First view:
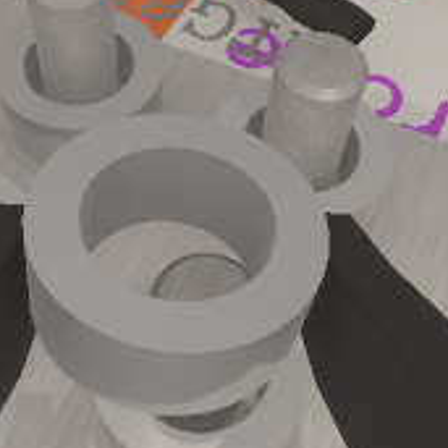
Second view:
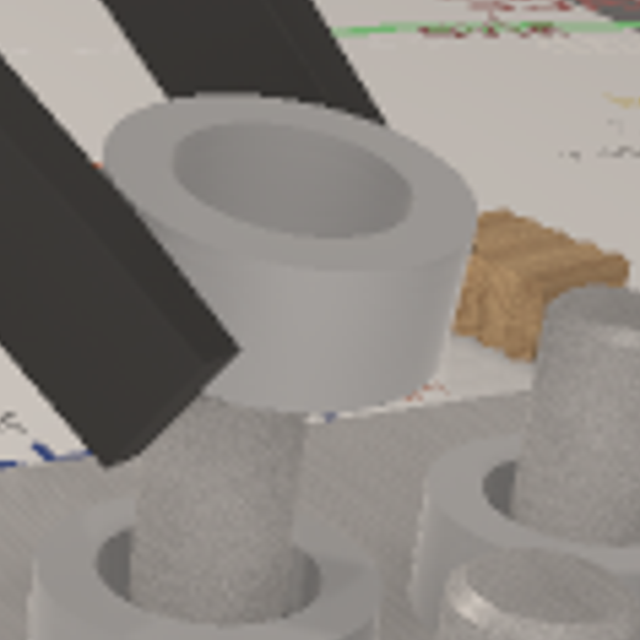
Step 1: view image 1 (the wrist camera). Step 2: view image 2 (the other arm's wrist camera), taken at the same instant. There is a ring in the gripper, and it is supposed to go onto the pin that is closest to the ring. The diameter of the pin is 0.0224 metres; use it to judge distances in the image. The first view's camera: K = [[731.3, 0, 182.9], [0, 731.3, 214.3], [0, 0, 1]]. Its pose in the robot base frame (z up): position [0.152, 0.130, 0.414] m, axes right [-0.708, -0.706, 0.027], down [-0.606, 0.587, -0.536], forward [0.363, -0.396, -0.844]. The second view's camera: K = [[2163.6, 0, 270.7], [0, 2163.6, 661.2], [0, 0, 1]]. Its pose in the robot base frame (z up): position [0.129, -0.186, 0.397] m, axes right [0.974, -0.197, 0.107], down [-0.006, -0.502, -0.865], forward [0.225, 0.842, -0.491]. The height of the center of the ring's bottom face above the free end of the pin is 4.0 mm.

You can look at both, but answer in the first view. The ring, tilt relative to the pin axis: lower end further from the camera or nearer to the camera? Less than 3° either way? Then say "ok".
Nearer
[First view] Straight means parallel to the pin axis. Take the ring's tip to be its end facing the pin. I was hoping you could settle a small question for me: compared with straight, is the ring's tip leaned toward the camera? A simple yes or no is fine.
Yes
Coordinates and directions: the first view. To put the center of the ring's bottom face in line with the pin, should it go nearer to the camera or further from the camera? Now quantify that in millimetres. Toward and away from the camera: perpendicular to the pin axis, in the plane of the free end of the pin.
1 mm further
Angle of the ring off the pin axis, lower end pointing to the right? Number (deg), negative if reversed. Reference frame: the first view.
-4
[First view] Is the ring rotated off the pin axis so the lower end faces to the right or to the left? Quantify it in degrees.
4° left
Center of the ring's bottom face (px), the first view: (167, 289)
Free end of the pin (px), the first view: (207, 298)
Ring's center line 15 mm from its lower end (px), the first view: (175, 239)
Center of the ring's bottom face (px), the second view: (265, 316)
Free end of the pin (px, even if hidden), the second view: (231, 358)
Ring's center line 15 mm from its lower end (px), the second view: (285, 217)
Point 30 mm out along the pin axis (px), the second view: (254, 139)
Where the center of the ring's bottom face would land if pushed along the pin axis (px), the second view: (262, 343)
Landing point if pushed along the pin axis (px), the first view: (166, 298)
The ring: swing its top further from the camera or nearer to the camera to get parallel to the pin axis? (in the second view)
Further
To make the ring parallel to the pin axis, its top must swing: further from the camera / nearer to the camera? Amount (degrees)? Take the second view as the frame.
8° further
